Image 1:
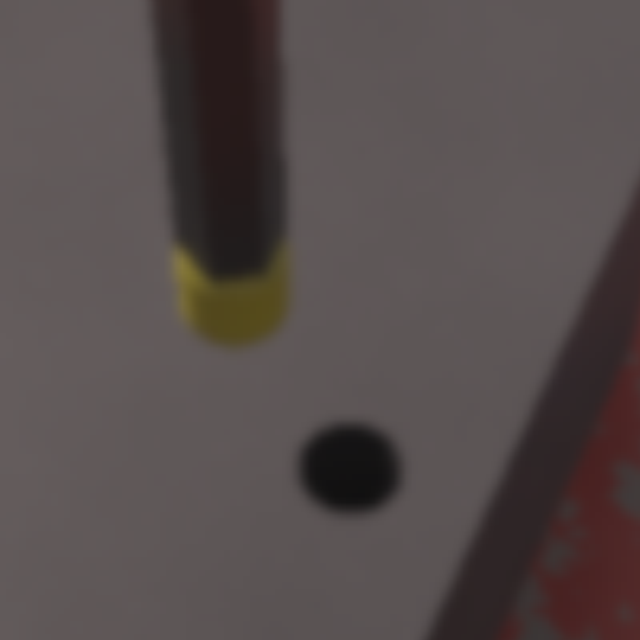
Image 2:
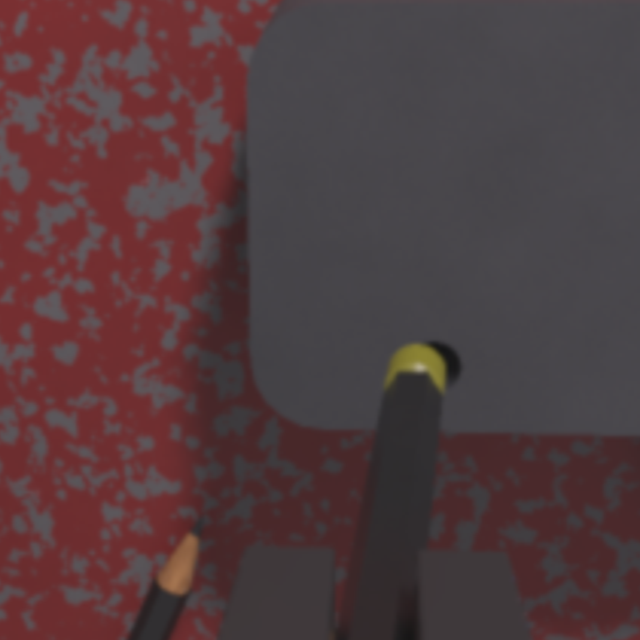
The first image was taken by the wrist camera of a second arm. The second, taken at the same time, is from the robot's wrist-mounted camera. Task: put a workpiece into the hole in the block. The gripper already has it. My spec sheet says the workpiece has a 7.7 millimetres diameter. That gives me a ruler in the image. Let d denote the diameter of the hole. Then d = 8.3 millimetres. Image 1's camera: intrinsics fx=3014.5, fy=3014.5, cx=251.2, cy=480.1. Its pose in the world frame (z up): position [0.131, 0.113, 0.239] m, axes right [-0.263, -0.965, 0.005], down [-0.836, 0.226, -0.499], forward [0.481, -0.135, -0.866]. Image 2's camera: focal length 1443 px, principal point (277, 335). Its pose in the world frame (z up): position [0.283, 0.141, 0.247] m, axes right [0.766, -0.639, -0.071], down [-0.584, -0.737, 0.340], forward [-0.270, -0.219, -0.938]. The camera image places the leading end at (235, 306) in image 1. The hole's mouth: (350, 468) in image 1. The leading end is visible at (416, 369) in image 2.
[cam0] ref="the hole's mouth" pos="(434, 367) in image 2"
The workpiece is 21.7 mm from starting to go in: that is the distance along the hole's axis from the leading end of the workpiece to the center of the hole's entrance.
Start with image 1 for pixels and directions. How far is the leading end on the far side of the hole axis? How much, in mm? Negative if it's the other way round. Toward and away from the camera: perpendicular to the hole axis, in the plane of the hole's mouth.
0.1
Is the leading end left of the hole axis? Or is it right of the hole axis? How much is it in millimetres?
8.7 mm left
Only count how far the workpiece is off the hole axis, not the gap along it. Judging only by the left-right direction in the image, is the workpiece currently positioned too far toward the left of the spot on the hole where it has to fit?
Yes
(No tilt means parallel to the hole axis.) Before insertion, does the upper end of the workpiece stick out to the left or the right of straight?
left
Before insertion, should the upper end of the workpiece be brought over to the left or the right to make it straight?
right
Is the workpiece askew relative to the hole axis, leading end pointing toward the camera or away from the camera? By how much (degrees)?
4 deg away
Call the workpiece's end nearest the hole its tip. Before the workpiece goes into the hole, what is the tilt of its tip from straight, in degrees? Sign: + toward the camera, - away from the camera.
-4°
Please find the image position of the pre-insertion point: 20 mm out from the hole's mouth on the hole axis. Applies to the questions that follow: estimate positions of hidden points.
(360, 324)
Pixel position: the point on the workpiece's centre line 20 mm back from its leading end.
(225, 150)
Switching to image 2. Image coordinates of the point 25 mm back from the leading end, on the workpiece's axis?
(405, 443)
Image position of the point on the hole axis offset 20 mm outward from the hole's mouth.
(438, 419)
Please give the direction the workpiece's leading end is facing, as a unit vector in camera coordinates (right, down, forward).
[0.14, -0.33, 0.93]
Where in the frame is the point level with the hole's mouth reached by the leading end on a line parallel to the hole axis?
(413, 316)
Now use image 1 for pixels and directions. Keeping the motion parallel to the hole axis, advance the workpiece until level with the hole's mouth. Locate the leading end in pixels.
(235, 463)
